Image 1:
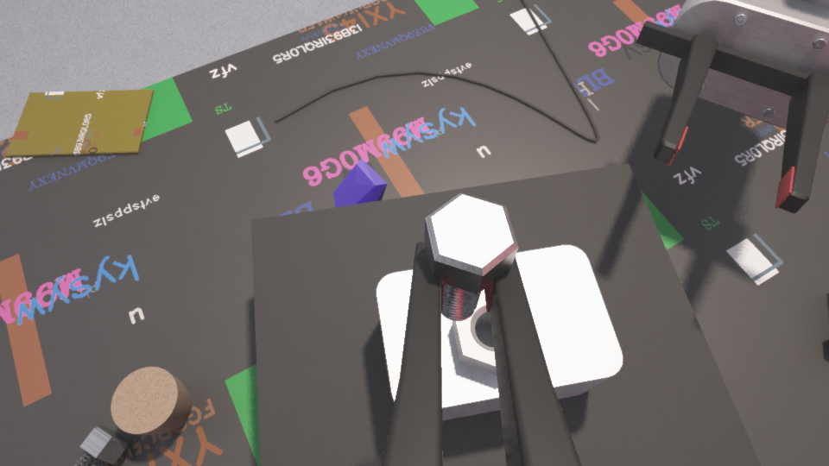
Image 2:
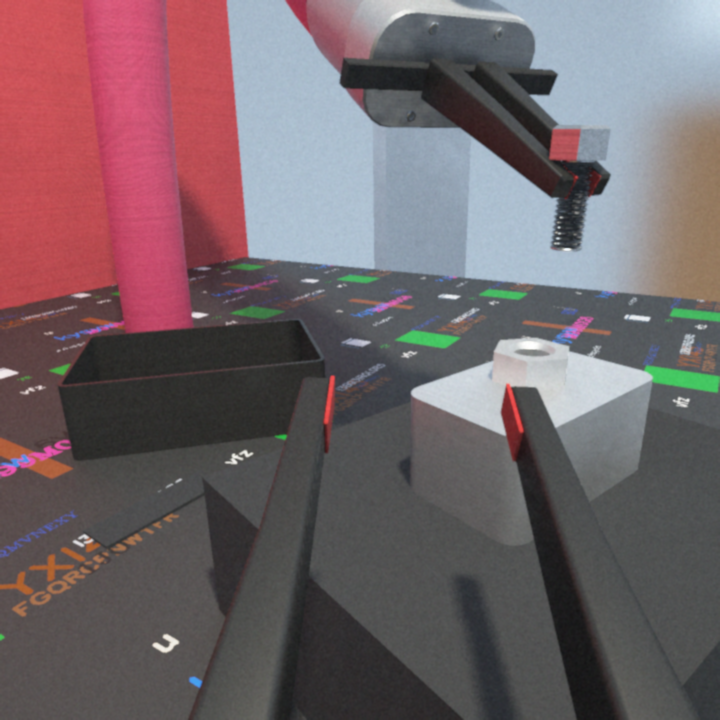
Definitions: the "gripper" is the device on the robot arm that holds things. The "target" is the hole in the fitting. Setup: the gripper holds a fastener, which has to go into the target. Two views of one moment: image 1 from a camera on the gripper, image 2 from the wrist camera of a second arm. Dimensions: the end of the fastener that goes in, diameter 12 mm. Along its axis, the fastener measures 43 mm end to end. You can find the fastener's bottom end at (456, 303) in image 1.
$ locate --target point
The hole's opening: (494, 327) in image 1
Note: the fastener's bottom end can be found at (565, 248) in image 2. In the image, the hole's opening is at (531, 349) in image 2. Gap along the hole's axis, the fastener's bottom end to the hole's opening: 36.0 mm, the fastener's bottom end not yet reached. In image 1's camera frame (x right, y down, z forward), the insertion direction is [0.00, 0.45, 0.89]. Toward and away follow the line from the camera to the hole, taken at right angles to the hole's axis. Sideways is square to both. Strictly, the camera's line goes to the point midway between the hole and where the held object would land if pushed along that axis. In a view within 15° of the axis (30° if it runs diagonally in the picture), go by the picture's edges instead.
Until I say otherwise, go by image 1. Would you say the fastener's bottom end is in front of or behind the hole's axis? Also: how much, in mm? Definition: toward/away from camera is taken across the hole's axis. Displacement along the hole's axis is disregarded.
In front, 9.4 mm
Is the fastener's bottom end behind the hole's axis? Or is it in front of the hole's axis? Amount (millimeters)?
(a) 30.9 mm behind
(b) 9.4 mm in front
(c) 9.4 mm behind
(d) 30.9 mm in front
b
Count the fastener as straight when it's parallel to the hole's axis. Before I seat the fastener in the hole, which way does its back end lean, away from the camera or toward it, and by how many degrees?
Away from the camera, by 2 degrees.
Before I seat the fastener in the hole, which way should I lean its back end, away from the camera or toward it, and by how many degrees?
Toward the camera, by 2 degrees.
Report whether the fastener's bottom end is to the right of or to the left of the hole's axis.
Left
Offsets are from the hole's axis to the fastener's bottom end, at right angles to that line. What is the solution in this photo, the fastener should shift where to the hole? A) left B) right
B
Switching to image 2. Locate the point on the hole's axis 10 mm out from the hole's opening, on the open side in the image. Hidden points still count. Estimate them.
(534, 323)
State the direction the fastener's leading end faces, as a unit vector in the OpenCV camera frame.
[0.00, 0.92, 0.38]
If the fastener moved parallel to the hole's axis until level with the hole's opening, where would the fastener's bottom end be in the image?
(556, 339)
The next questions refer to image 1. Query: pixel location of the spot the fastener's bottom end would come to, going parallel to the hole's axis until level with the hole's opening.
(448, 336)
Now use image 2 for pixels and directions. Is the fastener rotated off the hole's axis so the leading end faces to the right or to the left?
Left
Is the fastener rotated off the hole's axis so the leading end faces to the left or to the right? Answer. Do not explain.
Left
